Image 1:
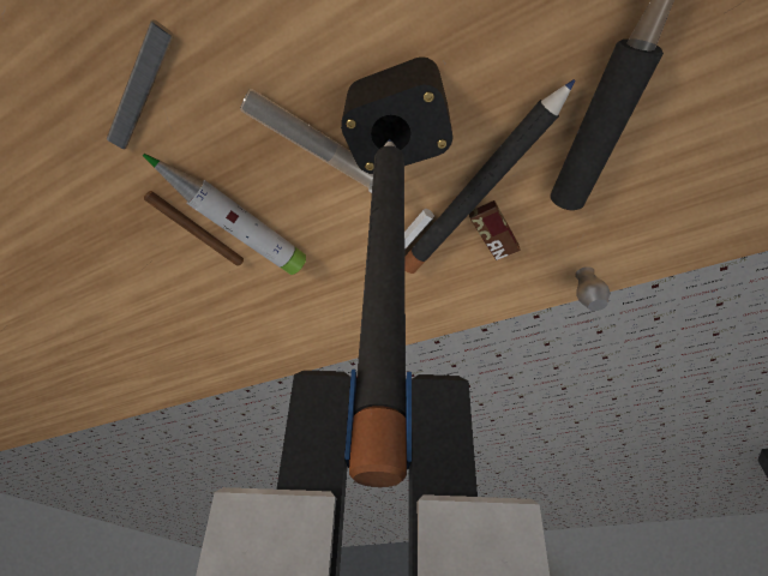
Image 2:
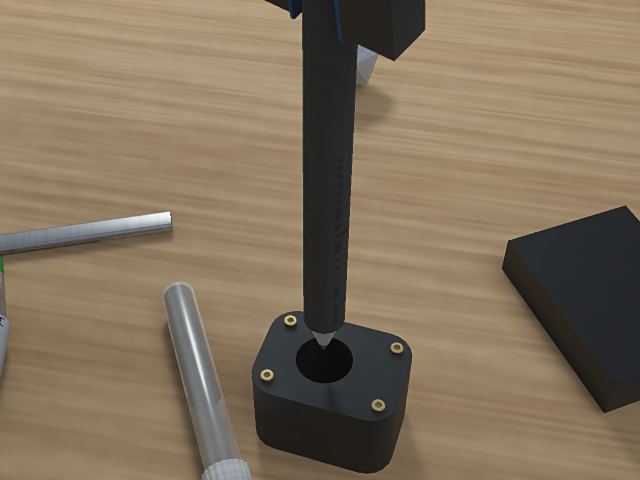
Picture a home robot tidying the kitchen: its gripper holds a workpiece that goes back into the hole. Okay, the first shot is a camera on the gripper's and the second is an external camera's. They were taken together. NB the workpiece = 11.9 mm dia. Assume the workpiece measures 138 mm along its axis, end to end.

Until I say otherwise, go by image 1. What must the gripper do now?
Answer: It's lined up and straight, so guide it straight in.
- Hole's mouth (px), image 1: (390, 134)
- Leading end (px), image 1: (389, 141)
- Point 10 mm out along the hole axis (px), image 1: (390, 146)
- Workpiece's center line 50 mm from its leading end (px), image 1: (387, 213)
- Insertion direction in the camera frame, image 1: [0.03, -0.74, 0.67]
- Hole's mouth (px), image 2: (324, 359)
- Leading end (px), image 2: (323, 348)
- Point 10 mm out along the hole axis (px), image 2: (324, 339)
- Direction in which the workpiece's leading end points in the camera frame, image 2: [-0.01, 0.69, 0.73]
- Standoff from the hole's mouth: 6 mm
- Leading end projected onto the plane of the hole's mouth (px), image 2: (323, 359)
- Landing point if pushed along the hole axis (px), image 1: (390, 134)
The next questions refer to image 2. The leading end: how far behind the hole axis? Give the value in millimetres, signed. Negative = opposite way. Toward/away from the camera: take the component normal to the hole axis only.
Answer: 0
